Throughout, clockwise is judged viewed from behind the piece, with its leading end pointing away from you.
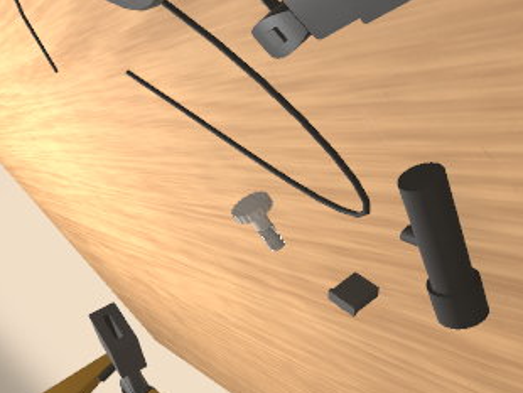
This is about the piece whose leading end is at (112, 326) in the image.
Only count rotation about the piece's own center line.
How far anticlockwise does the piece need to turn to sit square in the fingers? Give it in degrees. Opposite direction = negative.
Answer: -13.5
